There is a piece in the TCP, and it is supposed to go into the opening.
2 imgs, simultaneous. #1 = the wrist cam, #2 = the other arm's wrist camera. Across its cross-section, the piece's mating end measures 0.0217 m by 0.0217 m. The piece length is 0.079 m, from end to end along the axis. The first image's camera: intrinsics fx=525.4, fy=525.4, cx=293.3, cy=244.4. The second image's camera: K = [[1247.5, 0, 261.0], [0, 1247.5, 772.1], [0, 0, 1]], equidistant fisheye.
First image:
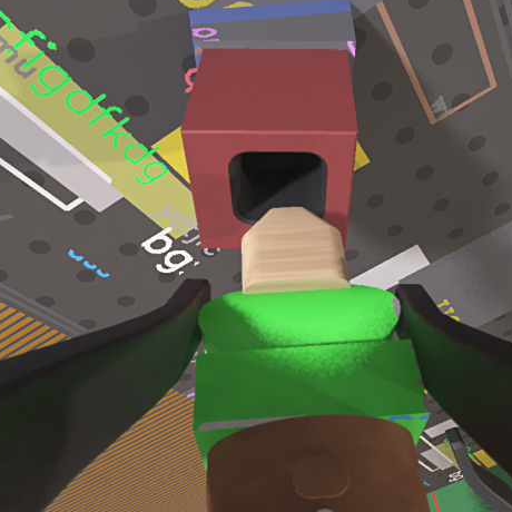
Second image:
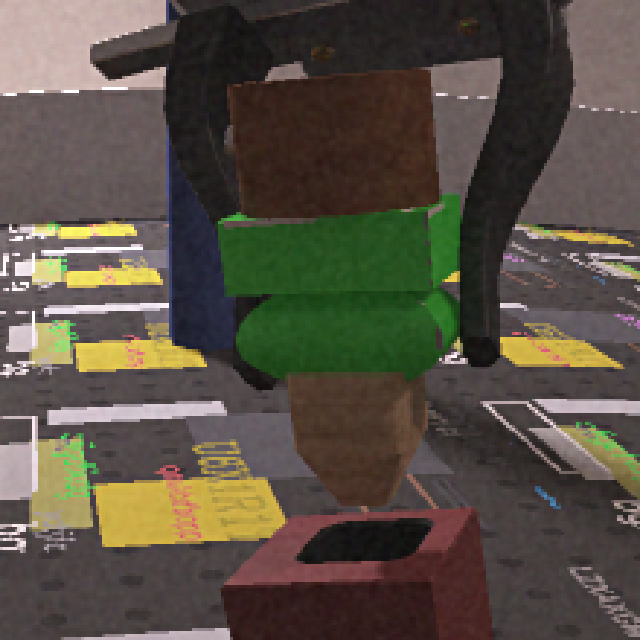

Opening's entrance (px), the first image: (278, 190)
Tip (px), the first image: (287, 221)
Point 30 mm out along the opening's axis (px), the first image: (274, 282)
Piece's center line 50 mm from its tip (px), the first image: (307, 419)
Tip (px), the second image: (367, 497)
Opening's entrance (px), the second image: (365, 539)
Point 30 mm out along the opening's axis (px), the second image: (340, 390)
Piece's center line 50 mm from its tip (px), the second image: (343, 237)
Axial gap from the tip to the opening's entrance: 9 mm
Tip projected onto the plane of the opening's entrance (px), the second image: (375, 542)
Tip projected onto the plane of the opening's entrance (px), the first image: (288, 196)

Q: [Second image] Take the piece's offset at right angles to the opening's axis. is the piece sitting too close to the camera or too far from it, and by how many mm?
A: too close to the camera, 3 mm

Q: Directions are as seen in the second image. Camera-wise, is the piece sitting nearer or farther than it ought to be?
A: nearer

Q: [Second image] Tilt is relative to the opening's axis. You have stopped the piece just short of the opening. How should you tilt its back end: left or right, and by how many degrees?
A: Left, 4°

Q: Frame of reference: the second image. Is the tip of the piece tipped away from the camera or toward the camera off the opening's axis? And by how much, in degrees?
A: Away, 3 deg

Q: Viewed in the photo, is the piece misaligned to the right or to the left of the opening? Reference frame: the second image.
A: Right

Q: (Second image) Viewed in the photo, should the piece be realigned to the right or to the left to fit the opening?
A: Left

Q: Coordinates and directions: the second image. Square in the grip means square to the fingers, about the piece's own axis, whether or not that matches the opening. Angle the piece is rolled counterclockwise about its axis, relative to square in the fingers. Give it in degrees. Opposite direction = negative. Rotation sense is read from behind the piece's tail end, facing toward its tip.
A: 0
